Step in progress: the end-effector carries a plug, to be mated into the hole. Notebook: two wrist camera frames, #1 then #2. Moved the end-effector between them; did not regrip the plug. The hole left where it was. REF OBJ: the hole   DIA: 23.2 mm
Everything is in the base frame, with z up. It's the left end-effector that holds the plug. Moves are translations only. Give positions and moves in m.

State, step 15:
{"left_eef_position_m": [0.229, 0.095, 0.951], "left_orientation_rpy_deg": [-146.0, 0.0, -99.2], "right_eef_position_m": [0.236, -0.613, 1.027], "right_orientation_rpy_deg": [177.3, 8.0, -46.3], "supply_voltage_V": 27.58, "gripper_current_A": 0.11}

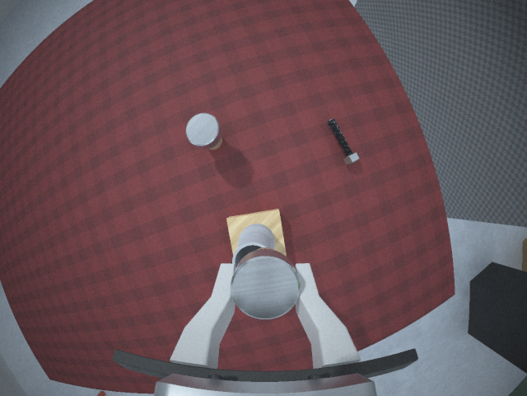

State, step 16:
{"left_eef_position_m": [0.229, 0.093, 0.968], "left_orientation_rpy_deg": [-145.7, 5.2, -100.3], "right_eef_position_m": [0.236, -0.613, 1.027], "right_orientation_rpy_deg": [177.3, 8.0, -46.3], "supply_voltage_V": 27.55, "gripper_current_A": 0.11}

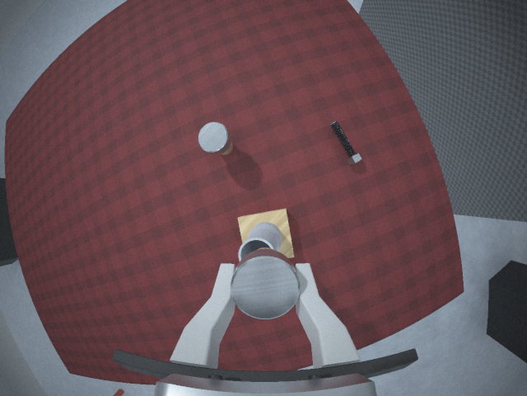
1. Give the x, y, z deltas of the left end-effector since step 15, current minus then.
[0.000, -0.002, 0.017]

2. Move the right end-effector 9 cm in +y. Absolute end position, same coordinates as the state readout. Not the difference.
[0.236, -0.523, 1.027]
